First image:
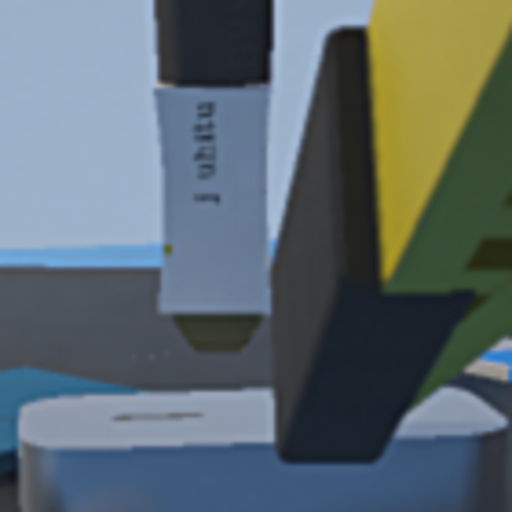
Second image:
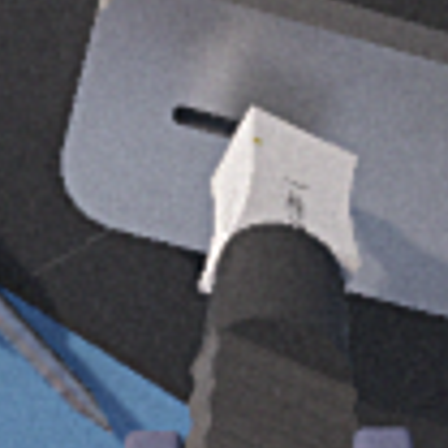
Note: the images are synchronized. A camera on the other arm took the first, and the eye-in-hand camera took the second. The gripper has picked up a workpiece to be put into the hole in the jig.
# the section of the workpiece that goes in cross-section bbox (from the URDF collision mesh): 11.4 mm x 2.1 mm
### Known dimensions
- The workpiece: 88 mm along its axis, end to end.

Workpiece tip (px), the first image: (217, 350)
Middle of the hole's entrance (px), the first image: (158, 416)
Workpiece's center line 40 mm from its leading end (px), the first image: (214, 37)
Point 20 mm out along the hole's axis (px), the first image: (154, 261)
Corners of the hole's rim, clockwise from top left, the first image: (112, 416), (202, 412), (204, 417), (113, 420)
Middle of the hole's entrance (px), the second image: (218, 125)
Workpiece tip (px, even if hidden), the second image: (285, 146)
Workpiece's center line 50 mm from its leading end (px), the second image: (276, 344)
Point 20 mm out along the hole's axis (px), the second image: (218, 168)
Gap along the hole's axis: 8.0 mm
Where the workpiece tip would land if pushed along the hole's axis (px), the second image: (282, 130)
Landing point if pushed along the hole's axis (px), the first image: (218, 411)

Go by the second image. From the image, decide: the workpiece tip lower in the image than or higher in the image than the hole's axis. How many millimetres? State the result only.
Lower, 0.7 mm

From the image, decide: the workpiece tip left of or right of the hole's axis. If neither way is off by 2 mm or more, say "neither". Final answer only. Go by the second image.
Right

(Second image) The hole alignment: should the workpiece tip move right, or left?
Left

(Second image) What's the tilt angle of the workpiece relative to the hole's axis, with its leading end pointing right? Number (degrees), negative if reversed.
3

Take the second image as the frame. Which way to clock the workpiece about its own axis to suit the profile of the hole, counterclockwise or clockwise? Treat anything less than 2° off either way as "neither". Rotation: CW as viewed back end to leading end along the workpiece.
Counterclockwise

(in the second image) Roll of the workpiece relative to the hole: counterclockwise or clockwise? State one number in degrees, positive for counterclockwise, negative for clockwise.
-11

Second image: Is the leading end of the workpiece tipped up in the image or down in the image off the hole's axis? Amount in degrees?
Up, 8°

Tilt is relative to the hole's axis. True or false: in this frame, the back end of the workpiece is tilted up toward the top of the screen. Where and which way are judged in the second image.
False
